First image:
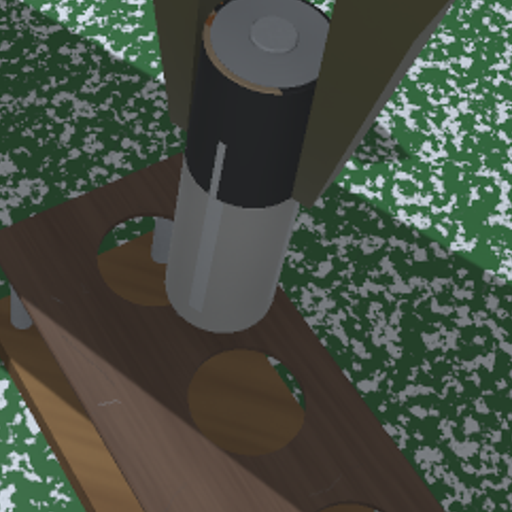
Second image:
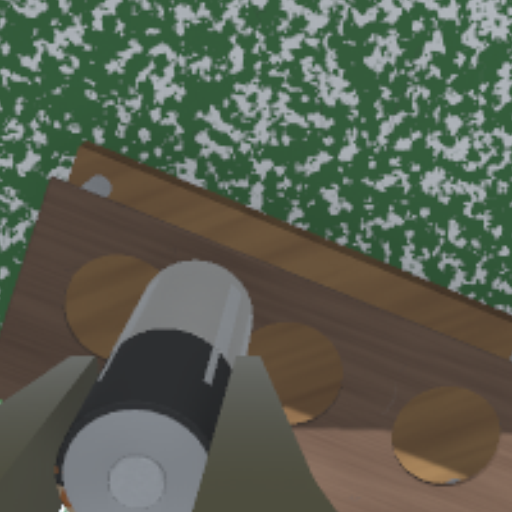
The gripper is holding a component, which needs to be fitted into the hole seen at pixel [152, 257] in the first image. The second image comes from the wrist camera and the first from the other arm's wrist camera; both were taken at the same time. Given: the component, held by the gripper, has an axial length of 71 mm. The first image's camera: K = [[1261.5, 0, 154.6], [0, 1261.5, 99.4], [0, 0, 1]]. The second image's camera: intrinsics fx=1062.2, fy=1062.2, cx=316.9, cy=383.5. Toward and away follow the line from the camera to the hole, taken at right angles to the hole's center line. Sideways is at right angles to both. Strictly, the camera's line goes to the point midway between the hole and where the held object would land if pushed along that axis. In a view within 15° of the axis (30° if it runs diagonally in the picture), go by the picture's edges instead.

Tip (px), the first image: (219, 285)
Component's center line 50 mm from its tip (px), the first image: (255, 122)
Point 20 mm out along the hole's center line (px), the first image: (160, 199)
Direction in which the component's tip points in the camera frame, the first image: [-0.08, 0.64, 0.77]
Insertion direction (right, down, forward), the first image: [-0.08, 0.64, 0.77]
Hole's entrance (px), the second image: (120, 310)
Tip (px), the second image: (197, 314)
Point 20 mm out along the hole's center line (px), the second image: (100, 344)
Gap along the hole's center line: 4.6 mm
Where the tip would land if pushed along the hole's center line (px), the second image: (199, 307)
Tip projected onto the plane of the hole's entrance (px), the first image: (216, 297)
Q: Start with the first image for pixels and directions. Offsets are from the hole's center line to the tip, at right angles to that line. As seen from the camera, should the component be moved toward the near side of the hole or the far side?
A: far
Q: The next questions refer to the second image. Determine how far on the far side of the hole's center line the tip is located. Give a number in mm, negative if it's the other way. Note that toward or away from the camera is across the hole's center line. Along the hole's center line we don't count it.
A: -7.5
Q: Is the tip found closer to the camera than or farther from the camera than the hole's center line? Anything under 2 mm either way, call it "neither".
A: Closer
